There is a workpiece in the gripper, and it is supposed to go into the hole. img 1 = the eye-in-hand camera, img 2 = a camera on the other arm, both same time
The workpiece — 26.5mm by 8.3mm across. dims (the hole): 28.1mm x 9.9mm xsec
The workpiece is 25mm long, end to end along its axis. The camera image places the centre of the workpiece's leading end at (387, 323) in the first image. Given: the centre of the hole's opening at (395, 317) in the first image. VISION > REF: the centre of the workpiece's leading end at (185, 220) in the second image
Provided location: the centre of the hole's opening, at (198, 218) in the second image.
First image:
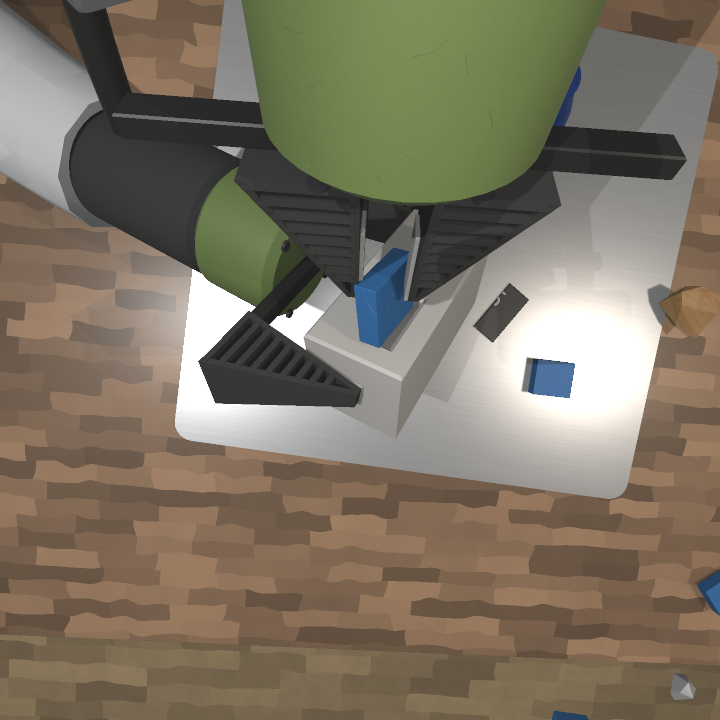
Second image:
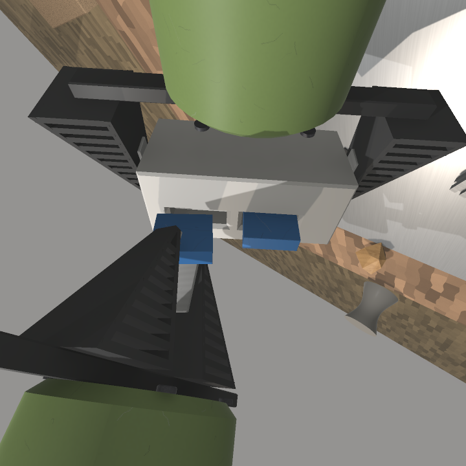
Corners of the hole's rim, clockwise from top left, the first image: (400, 290), (421, 299), (389, 346), (366, 336)
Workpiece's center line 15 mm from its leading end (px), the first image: (386, 291)
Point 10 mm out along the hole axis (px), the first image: (396, 298)
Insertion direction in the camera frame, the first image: [0.00, 0.60, 0.80]
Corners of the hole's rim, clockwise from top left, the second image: (168, 210), (226, 213), (226, 226), (171, 223)
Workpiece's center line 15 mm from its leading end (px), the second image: (183, 241)
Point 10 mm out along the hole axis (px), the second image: (195, 234)
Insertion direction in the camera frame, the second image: [0.02, -0.77, 0.64]
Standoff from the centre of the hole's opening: 1.7 mm
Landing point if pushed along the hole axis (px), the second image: (186, 217)
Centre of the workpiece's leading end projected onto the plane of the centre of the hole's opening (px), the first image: (387, 326)

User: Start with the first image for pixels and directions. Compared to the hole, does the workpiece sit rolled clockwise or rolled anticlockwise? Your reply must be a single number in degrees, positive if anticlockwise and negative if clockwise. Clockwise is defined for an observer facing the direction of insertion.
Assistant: -1.5

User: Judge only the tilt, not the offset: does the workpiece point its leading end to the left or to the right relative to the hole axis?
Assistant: Right

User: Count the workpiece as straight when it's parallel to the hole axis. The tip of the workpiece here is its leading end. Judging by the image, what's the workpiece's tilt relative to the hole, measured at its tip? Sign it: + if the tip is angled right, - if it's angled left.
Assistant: 3.8°

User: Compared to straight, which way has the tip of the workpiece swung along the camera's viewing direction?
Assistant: Toward the camera

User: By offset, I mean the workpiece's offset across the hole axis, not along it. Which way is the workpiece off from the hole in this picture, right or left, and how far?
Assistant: Left, 2.9 mm

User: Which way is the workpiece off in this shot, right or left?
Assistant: It's off to the left.

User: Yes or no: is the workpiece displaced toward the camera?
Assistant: Yes

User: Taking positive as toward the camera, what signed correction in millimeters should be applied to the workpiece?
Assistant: -5.3 mm

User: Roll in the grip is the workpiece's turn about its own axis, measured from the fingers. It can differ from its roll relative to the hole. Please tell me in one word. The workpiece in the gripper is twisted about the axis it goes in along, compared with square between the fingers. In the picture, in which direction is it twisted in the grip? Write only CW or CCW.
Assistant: CW

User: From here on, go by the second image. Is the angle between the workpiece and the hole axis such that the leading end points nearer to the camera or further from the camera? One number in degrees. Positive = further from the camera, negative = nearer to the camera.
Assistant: 7.5

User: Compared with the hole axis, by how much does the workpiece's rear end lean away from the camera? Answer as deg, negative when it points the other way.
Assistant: -7.5
